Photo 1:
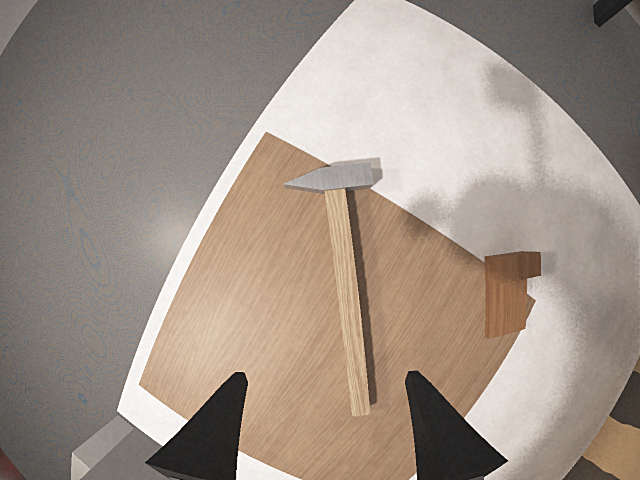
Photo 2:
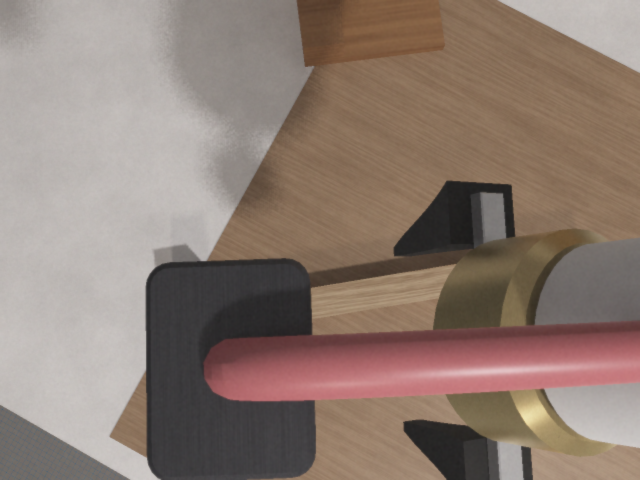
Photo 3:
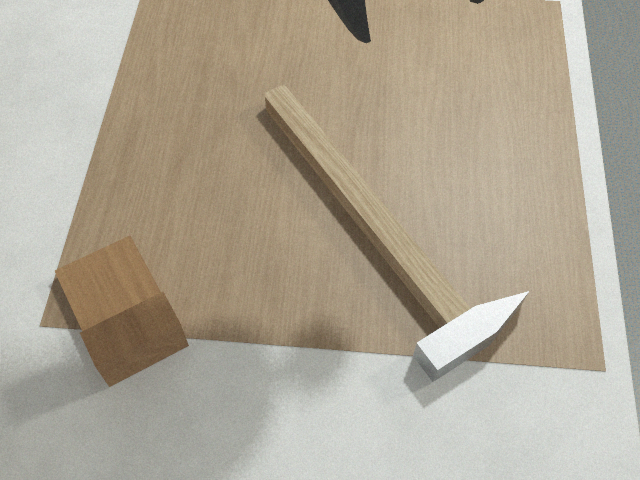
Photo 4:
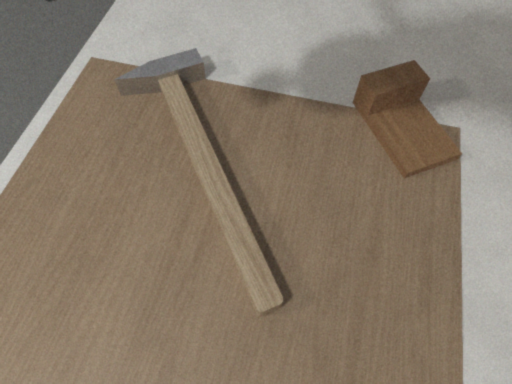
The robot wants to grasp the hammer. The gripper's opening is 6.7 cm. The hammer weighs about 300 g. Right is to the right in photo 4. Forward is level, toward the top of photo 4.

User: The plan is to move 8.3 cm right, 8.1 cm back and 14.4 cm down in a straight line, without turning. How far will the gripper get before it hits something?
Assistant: All the way
